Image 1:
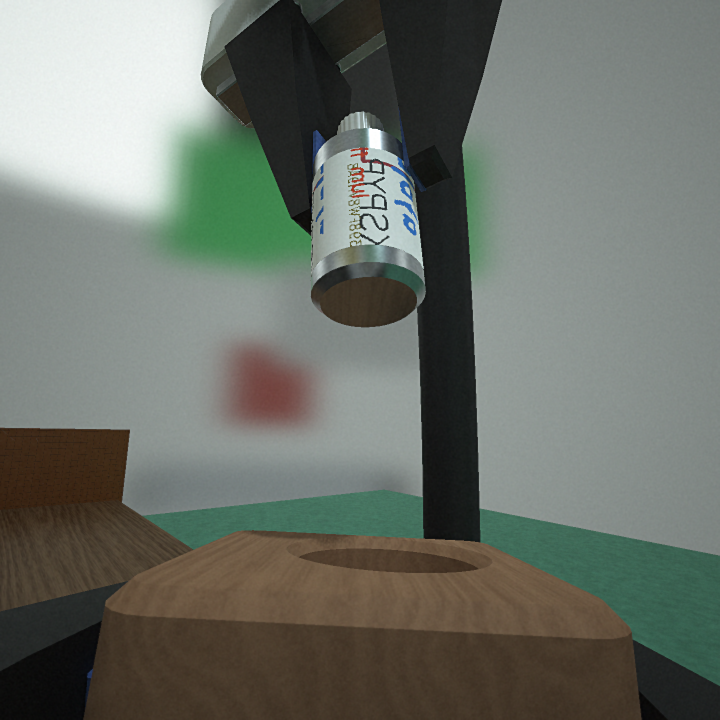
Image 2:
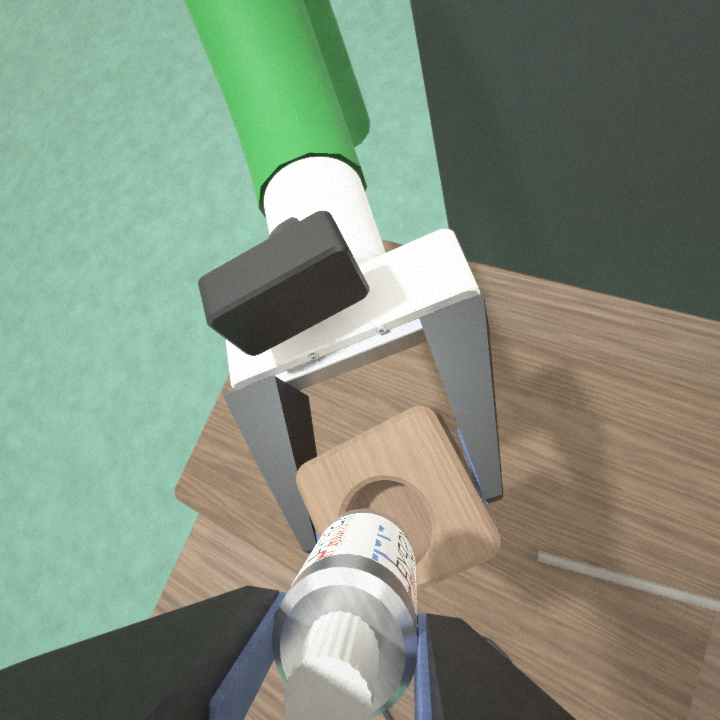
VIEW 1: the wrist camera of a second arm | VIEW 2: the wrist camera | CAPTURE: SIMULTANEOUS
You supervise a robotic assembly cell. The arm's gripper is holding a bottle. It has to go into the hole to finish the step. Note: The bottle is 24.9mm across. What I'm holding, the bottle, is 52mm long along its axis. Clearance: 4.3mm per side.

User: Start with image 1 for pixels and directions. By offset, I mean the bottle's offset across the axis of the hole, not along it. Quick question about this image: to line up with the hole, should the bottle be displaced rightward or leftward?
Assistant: It should be displaced rightward.
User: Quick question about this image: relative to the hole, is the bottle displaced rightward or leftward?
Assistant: It's displaced leftward.
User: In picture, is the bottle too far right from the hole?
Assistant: No
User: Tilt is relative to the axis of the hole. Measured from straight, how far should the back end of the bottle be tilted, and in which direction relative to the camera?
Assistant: 7.4°, toward the camera
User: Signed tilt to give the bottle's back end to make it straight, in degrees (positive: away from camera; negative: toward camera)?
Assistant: -7.4°
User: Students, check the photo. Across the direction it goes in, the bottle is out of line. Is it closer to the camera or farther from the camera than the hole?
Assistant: Closer
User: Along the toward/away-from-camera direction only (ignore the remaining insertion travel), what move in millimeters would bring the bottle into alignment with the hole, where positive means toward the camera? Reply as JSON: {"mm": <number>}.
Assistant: {"mm": -1.8}
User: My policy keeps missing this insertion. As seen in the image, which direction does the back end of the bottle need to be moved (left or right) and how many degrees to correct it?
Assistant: Right, 4.8 degrees
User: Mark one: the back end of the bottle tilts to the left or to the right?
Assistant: left
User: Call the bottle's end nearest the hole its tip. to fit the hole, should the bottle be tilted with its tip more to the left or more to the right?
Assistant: left
